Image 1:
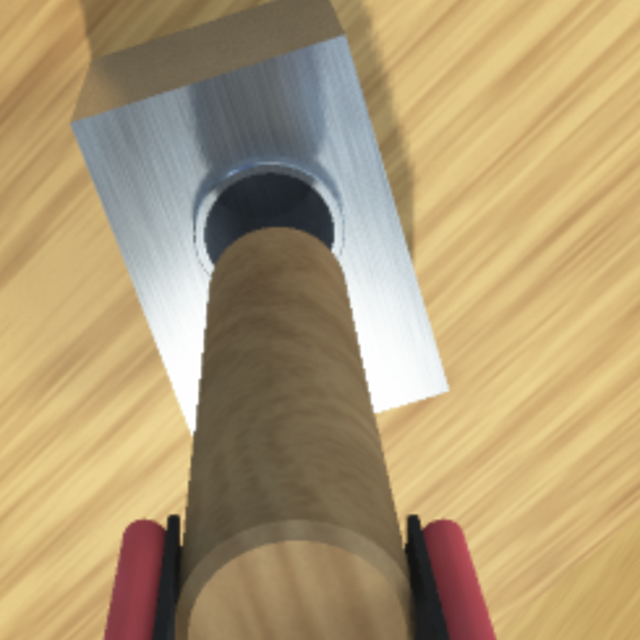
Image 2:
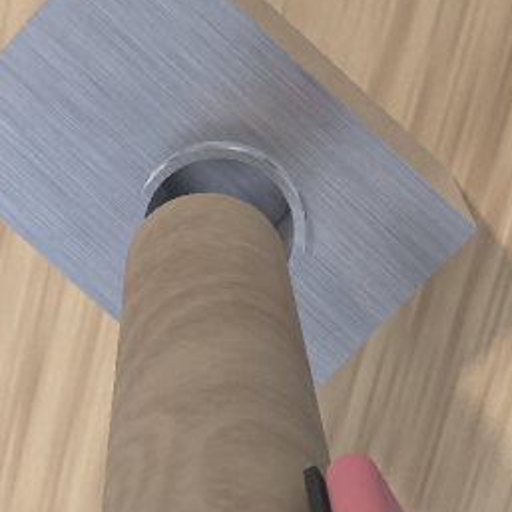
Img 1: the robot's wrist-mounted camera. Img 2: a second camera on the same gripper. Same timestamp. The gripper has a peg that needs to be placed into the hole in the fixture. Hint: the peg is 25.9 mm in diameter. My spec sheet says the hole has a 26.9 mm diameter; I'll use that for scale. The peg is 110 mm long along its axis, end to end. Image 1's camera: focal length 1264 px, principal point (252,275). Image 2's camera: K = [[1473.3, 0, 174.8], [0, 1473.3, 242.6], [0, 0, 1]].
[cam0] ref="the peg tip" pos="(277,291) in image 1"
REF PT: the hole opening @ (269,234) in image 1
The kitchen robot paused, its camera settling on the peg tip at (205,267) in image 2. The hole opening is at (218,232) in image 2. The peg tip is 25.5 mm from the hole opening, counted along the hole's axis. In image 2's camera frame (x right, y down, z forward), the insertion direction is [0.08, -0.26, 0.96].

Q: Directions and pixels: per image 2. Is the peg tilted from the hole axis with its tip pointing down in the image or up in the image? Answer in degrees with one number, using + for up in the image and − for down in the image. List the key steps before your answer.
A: Tip at (205,267)
50 mm back along its center line: (213,396)
If it were straight, that would be at (184,373)
The difference has a component of 23.2 px down in the image
At about 7.34 px/mm, that's 23.2 / 7.34 = 3.2 mm
Its tail end leans asin(3.2 / 50) = 4° that way, so its tip points up in the image
So: 4

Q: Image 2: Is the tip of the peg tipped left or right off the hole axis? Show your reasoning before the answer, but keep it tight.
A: Tip at (205,267)
50 mm back along its center line: (213,396)
If it were straight, that would be at (184,373)
The difference has a component of 29.4 px right
At about 7.78 px/mm, that's 29.4 / 7.78 = 3.8 mm
Its tail end leans asin(3.8 / 50) = 4° that way, so its tip points left
So: left

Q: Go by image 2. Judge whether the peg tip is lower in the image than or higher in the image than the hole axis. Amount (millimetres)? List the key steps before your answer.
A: Tip at (205,267), hole at (218,232)
Gap along the axis ≈ 25.5 mm
Pushed straight in, it lands at (213,228)
Its miss has a component of 4.0 px up in the image
Scale that way ≈ 5.46 px/mm
Offset = 4.0 / 5.46 = 0.7 mm
So: higher, 0.7 mm
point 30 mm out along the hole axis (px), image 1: (276,296)
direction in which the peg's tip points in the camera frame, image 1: [0.00, -0.32, 0.95]
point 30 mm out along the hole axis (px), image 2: (209,279)
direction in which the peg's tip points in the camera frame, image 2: [0.00, -0.32, 0.95]
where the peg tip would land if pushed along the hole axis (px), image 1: (271,239)
